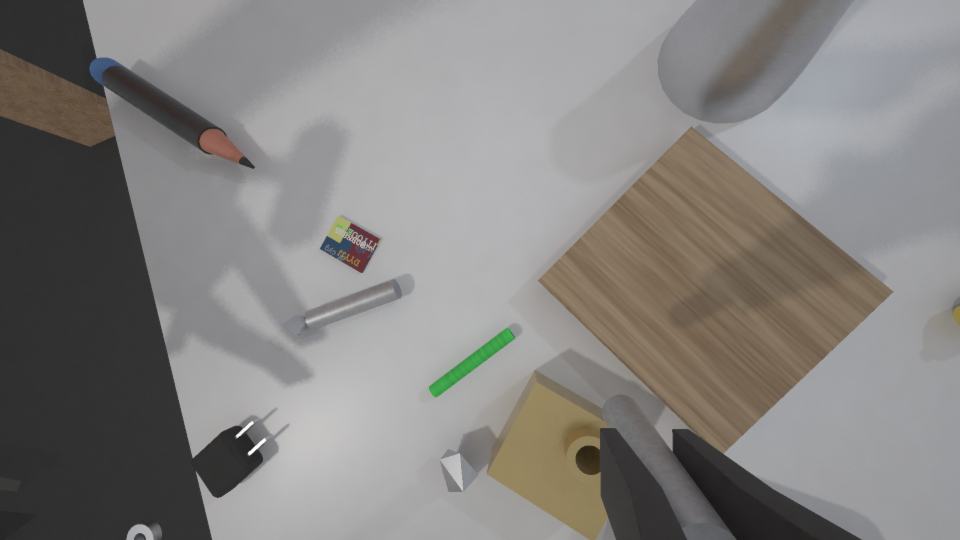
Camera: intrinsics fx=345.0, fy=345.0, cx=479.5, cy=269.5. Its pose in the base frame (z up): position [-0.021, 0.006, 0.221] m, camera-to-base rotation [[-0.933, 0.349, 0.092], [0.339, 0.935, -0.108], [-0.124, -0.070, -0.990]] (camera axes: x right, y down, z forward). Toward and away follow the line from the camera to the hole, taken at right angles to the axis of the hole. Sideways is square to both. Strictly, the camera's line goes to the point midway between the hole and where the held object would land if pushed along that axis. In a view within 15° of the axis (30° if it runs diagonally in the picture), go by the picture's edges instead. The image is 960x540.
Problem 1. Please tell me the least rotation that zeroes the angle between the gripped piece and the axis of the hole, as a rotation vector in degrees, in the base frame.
[5, -3, 0]

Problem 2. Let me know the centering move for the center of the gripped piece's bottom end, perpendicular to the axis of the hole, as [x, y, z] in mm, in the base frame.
[14.8, 31.8, 0.0]

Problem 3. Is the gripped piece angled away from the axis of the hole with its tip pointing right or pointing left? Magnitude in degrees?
right, 4°

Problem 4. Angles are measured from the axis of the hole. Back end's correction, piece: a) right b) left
a

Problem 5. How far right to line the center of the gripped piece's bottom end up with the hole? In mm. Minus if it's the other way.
-19.3

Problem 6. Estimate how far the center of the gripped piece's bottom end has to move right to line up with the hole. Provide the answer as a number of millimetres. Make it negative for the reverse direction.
-19.3

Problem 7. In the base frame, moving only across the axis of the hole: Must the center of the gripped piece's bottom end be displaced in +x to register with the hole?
yes

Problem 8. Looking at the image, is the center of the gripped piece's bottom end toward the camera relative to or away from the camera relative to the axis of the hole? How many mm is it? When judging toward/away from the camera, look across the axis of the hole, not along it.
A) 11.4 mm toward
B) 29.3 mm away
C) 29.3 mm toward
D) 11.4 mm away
C

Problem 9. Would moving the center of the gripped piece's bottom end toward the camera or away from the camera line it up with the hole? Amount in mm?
away, 29.3 mm

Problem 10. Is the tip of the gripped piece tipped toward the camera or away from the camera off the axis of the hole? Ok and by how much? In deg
toward, 5°

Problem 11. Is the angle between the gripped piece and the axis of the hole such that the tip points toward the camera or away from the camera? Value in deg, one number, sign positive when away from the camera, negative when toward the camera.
-5
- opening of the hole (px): (590, 460)
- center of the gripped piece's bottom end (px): (621, 412)
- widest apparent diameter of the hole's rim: 31 px
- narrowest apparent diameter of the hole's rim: 28 px
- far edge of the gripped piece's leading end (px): (630, 428)
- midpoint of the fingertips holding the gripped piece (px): (644, 462)
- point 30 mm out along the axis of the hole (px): (605, 499)
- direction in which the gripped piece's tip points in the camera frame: [0.15, -0.03, 0.99]
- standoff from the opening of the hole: 42.0 mm
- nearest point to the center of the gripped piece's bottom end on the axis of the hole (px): (614, 520)
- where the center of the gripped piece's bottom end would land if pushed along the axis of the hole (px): (595, 381)
